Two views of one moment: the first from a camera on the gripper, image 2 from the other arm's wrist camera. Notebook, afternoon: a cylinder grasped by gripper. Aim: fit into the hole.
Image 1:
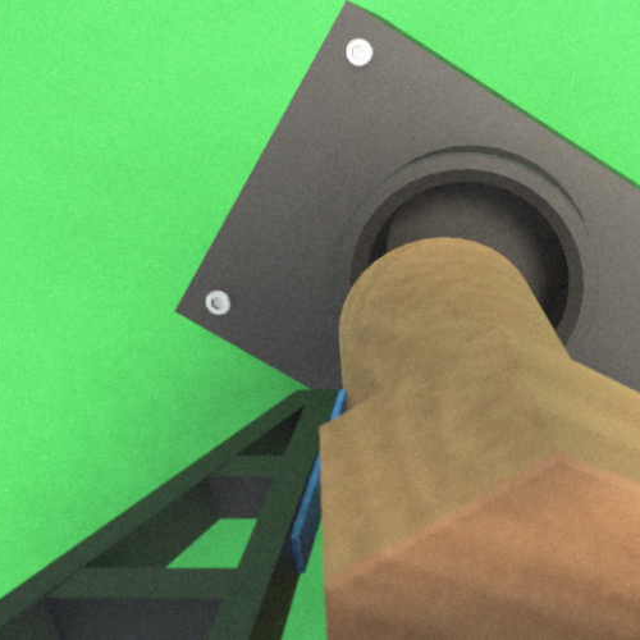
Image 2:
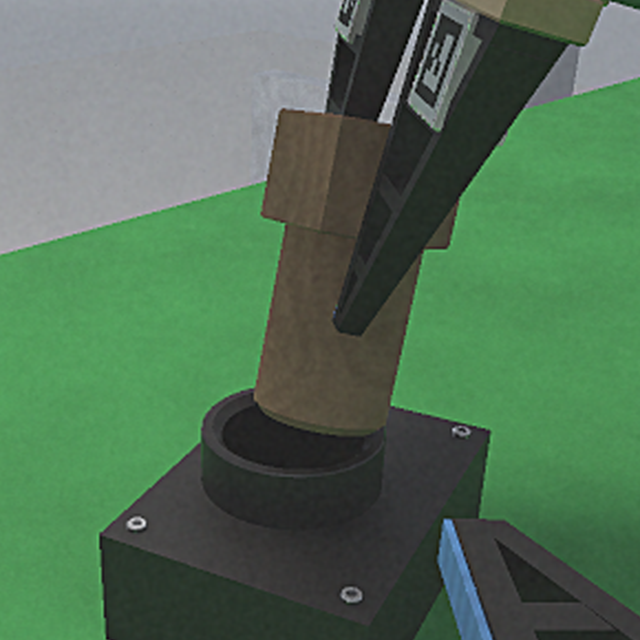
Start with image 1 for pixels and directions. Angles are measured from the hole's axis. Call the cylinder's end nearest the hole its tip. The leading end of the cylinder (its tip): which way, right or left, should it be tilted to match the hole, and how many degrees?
Right, 16.4°

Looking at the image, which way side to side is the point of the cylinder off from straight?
Left

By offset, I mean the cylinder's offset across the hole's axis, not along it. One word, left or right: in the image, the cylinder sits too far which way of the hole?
left

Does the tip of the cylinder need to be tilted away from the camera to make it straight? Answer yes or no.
yes

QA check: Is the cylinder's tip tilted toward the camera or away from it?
The tip is tilted 5.9° toward the camera.

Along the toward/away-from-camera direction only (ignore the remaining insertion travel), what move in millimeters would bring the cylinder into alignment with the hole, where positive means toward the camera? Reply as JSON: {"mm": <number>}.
{"mm": 5.4}

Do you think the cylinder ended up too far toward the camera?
No

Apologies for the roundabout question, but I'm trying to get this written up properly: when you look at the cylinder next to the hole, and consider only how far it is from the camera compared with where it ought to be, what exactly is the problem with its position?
It's too far from the camera
